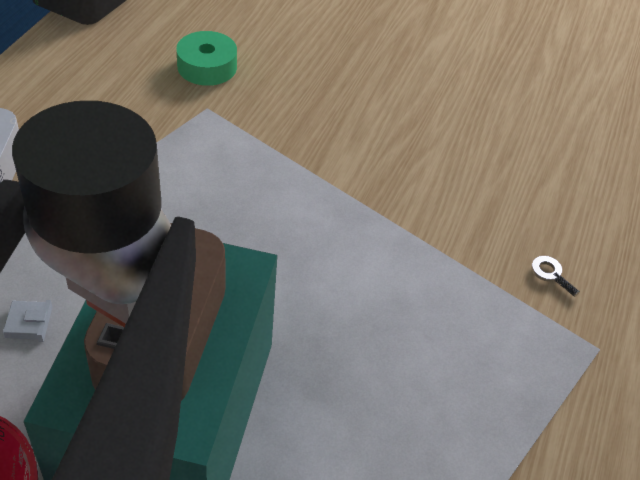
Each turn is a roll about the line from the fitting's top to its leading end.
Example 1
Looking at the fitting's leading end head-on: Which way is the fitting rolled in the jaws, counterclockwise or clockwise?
counterclockwise

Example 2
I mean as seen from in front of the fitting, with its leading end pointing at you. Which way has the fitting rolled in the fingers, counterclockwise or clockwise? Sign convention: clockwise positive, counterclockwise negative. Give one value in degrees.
-20

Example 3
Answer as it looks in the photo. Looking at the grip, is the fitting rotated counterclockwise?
no

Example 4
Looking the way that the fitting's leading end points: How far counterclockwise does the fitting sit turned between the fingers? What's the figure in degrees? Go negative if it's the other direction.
-20
